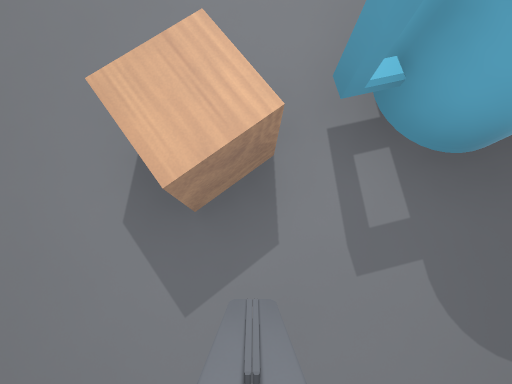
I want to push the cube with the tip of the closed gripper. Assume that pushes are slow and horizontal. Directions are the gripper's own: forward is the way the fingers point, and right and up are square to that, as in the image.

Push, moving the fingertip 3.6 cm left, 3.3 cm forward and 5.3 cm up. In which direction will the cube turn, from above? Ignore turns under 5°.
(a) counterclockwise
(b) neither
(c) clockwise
c

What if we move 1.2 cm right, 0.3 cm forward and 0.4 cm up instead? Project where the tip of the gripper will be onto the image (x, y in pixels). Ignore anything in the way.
[286, 286]

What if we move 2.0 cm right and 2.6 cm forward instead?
[297, 261]
